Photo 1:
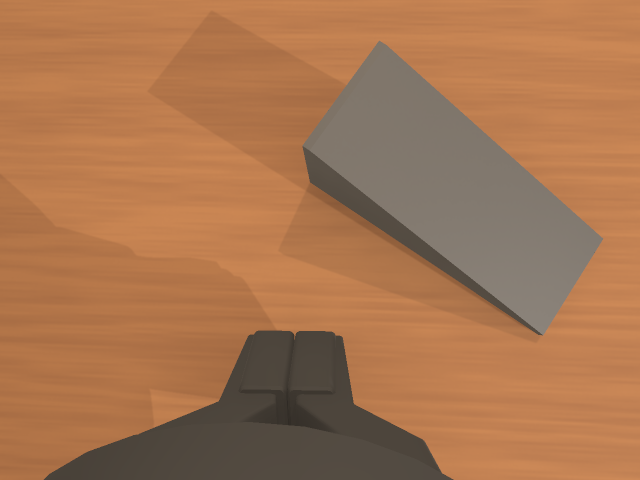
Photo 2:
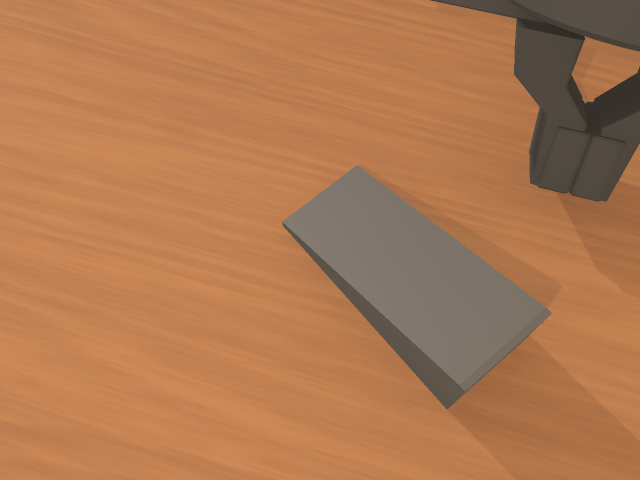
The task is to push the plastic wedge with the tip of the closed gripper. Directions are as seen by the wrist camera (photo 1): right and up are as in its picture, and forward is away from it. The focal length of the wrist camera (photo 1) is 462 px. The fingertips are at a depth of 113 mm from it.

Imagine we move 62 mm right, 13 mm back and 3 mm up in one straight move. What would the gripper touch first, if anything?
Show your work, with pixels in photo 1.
Path of the gripper's tip: [296, 374] to [581, 380]
Height above the table: 10 mm to 21 mm
Nothing is in the way.
Answer: Nothing
